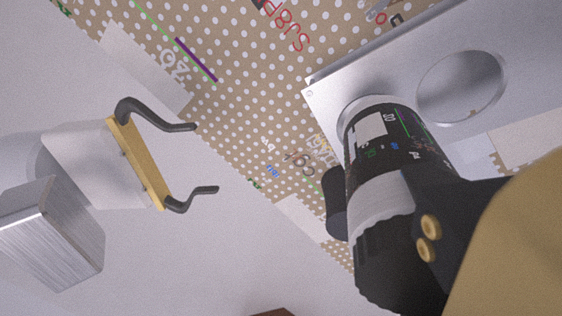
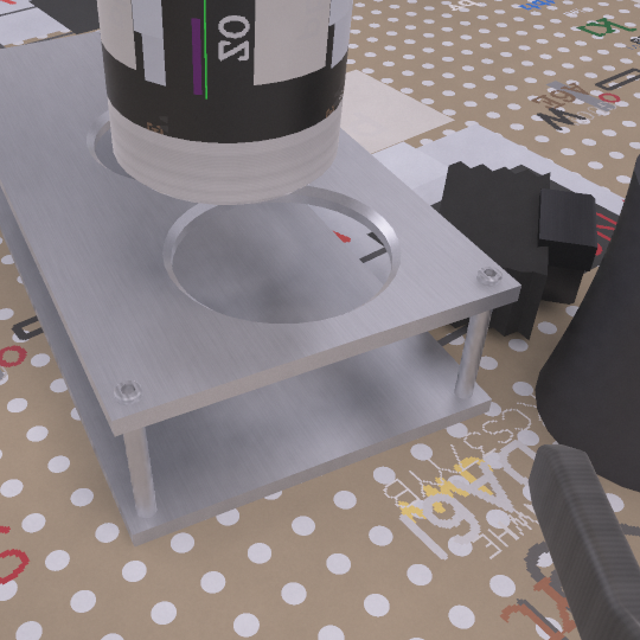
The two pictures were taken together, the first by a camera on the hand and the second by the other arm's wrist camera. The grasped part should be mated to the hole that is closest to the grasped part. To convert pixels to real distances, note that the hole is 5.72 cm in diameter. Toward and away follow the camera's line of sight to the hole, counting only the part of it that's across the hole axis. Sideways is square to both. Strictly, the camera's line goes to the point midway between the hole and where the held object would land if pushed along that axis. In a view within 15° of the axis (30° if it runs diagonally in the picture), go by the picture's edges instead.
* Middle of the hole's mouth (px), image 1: (371, 127)
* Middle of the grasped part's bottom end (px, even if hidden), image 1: (378, 127)
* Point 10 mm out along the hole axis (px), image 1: (373, 132)
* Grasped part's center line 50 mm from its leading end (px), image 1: (391, 167)
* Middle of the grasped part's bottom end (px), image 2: (225, 146)
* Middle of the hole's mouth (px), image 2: (281, 246)
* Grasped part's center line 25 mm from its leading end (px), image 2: (225, 43)
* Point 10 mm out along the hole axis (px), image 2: (281, 213)
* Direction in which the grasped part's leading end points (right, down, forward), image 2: [-0.02, 0.73, 0.68]
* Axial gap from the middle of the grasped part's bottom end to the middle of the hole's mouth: 28.9 mm
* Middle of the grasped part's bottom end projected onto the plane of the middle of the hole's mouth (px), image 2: (229, 247)
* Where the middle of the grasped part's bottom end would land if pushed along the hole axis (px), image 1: (372, 112)
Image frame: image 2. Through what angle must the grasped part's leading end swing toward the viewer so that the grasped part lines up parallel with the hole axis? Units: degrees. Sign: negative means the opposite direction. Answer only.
+1
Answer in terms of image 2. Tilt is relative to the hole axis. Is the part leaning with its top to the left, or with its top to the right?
Top to the right
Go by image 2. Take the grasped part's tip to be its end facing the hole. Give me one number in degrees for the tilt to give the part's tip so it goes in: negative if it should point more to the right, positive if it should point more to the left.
-2°
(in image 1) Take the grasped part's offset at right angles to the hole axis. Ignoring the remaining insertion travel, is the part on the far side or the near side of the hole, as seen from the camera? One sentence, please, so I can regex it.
It is on the near side.
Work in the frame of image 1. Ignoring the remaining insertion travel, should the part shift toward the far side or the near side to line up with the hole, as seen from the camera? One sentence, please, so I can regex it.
It should shift toward the far side.
